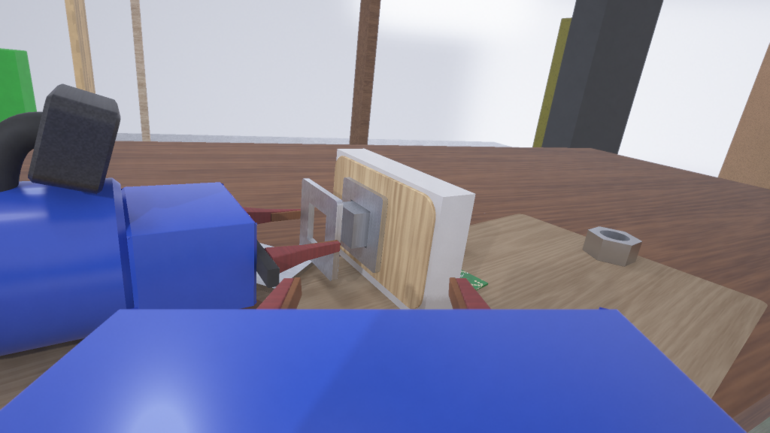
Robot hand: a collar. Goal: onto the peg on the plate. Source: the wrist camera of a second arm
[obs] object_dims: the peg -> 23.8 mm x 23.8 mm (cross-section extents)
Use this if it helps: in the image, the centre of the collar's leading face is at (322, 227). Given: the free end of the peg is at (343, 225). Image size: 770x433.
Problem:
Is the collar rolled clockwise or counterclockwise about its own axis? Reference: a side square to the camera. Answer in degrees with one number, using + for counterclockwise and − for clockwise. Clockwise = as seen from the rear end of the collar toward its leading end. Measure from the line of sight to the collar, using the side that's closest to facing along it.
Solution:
-24
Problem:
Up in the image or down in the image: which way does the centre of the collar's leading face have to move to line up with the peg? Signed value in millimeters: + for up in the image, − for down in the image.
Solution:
-1
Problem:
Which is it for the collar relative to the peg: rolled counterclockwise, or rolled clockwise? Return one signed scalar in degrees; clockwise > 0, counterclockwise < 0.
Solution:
0
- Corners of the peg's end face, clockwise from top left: (336, 202), (354, 214), (351, 248), (334, 235)
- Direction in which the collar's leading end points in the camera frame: [0.84, -0.09, 0.54]
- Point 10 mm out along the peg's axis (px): (330, 226)
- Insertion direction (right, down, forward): [0.84, -0.09, 0.54]
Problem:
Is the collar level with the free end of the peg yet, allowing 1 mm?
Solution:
No
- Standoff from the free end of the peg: 16 mm
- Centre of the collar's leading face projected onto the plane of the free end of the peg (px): (343, 224)
